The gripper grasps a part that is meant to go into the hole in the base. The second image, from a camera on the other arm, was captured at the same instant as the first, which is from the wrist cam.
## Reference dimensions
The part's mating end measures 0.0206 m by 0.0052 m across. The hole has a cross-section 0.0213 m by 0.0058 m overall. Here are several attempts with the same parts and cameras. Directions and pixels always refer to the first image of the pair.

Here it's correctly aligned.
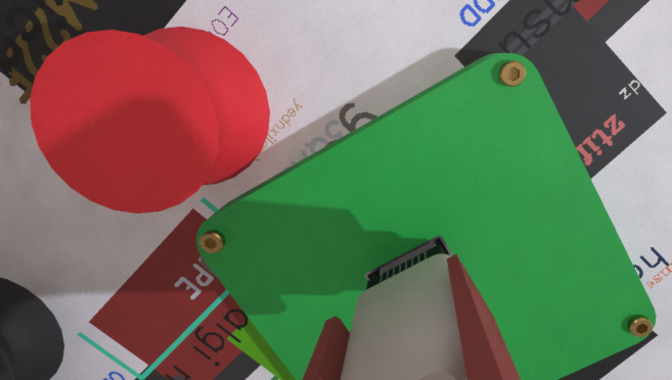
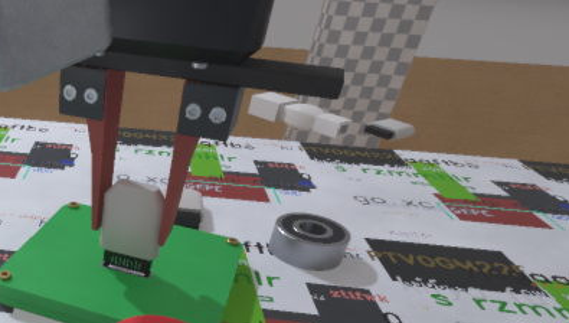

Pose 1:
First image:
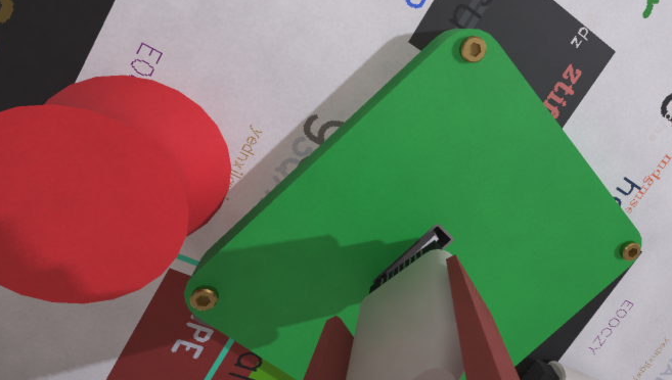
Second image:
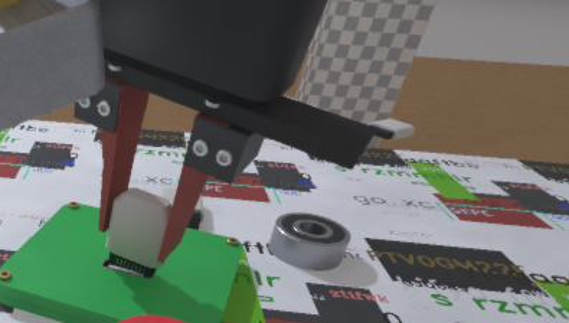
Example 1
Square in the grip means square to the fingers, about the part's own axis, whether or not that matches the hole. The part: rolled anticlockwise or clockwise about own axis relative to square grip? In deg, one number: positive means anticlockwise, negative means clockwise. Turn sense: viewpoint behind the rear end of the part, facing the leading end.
9

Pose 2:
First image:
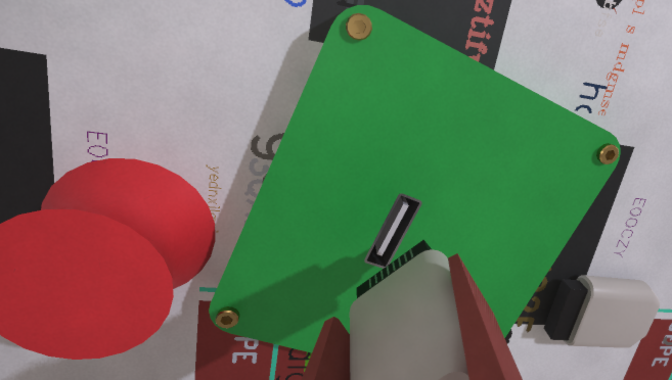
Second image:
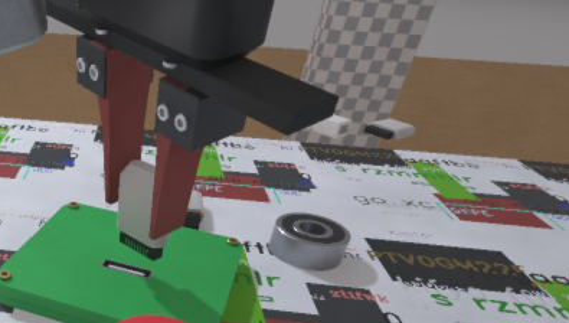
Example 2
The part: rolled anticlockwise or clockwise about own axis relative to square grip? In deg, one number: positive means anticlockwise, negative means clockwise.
5

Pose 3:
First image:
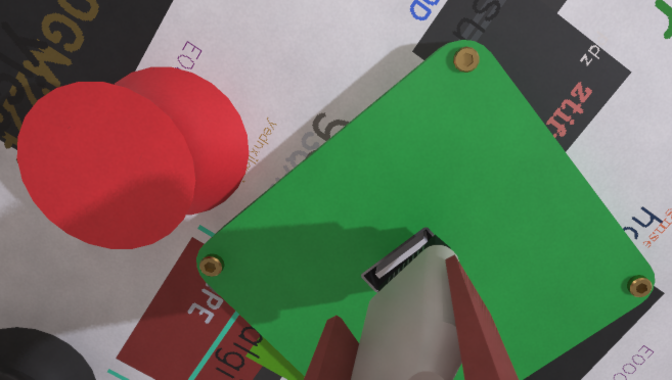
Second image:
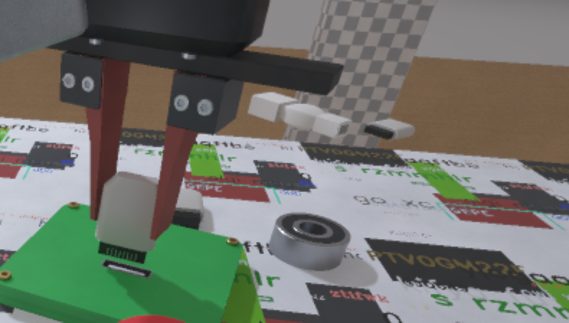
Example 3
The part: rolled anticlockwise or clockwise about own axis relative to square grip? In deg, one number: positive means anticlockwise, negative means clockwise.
18
